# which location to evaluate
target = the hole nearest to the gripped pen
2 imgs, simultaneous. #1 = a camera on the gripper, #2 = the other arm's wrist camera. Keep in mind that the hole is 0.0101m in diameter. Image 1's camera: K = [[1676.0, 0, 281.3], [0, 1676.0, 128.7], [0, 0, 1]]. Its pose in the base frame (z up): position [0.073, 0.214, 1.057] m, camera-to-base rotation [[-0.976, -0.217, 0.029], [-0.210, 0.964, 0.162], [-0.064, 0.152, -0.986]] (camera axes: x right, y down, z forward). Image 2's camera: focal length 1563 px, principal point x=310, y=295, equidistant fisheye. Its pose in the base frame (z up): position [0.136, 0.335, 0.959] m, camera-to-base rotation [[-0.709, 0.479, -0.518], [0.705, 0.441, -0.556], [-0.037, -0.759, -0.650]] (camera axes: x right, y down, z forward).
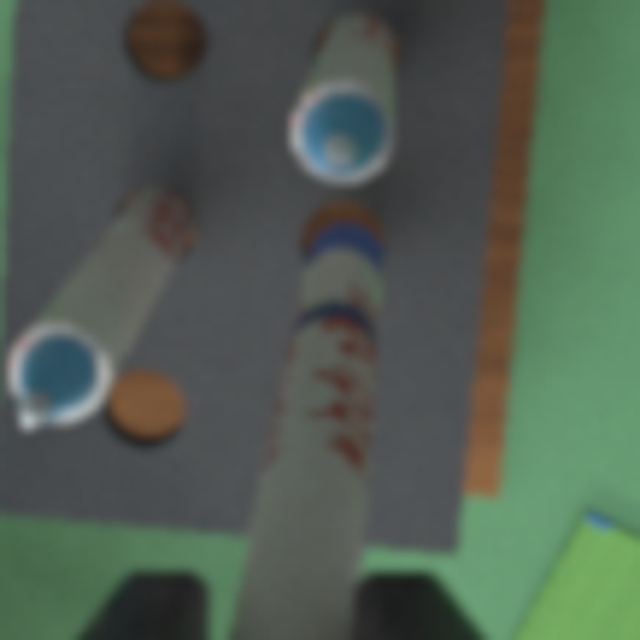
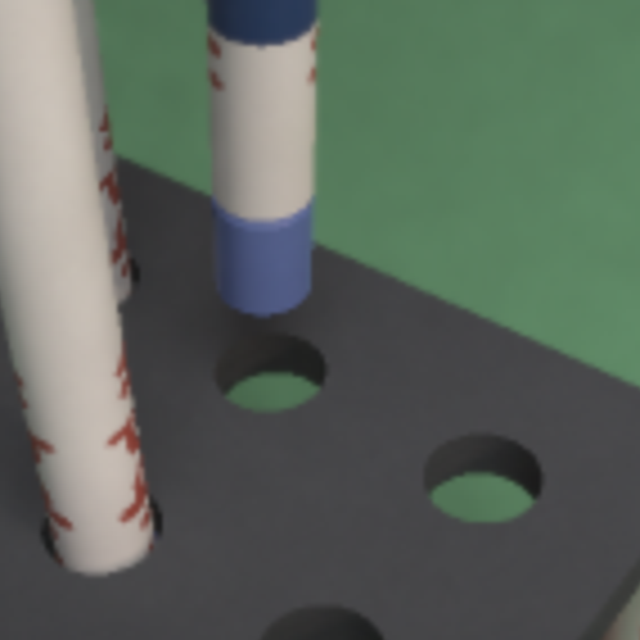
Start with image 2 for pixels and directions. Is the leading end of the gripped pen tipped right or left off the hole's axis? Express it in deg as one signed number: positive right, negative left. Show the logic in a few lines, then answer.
Leading end at x=263, y=289
20 mm back along its center line: x=262, y=101
If it were straight, that would be at x=249, y=94
The difference has a component of 12.5 px right
At about 12.79 px/mm, that's 12.5 / 12.79 = 1.0 mm
Its back end leans asin(1.0 / 20) = 3° that way, so its leading end points left
Answer: -3
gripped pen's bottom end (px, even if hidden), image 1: x=346, y=255
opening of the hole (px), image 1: x=342, y=243
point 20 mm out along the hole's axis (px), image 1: x=337, y=284
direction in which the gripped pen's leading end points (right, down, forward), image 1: [0.08, -0.22, 0.97]
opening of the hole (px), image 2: x=270, y=371
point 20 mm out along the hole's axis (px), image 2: x=257, y=190
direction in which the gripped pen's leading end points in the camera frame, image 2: [-0.02, 0.72, 0.69]
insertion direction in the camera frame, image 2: [0.04, 0.76, 0.65]
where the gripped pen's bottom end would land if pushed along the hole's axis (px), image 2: x=269, y=363
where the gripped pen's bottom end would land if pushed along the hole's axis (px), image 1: x=348, y=238
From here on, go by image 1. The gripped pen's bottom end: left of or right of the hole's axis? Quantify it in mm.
0.7 mm right
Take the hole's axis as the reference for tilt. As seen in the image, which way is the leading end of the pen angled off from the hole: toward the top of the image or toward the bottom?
top
